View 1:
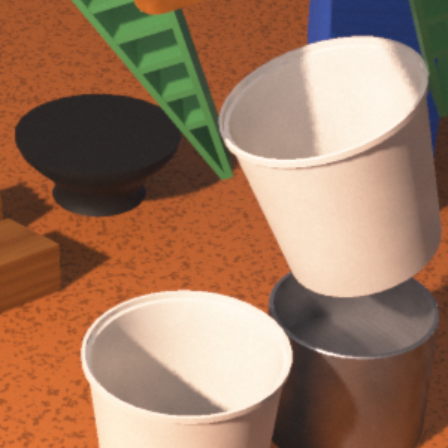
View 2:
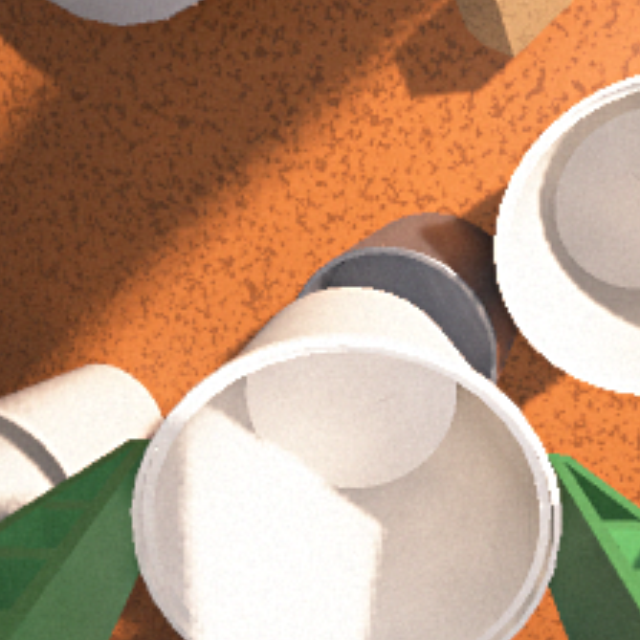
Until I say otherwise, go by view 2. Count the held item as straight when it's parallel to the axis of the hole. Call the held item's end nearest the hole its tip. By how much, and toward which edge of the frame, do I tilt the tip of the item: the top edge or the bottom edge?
3° toward the top edge
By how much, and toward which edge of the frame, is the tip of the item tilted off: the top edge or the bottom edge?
3° toward the bottom edge
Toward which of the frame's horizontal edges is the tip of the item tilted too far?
Toward the bottom edge
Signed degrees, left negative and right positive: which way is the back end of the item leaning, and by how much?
+19°
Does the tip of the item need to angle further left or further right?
Further right
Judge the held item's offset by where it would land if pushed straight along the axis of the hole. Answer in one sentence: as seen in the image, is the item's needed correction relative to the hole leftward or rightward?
Its needed correction is rightward.
